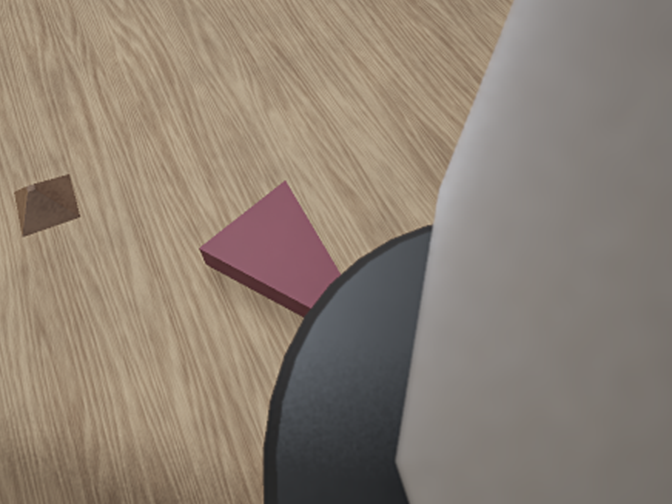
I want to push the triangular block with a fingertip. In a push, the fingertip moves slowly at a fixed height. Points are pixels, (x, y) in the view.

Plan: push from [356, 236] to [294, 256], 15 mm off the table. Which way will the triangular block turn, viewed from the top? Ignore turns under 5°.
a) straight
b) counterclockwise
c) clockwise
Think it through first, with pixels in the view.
In the view, it goes mostly left.
The center of mass is at [286, 261].
The push's line passes through the center of mass.
Pushing left, through the center of mass, slides it with almost no turn.
Answer: a
